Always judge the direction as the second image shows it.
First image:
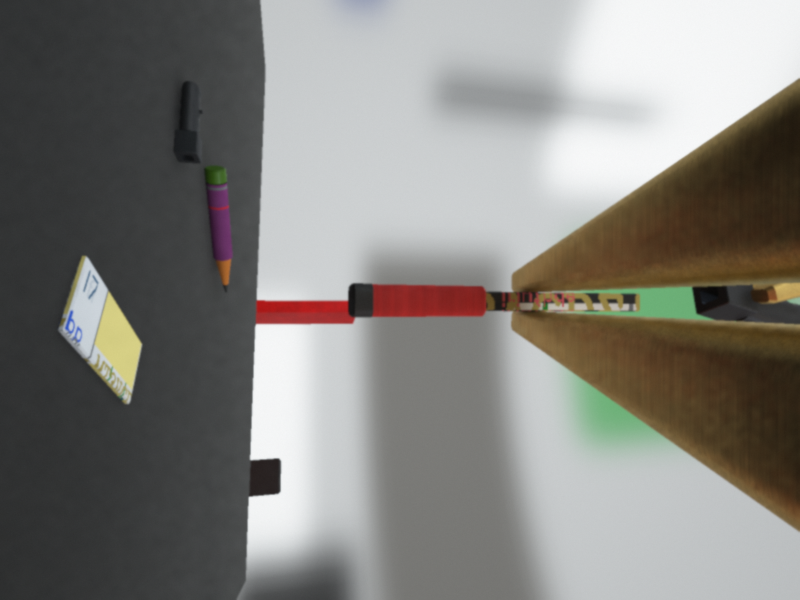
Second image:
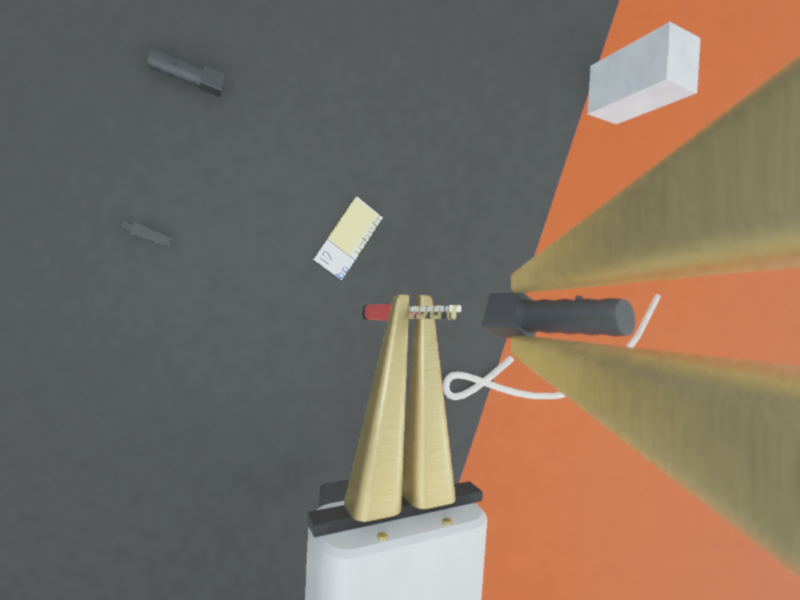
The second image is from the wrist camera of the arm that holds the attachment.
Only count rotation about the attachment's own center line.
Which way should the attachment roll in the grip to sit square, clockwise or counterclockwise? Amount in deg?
counterclockwise, 22°

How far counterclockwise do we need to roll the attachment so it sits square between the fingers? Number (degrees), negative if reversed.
22
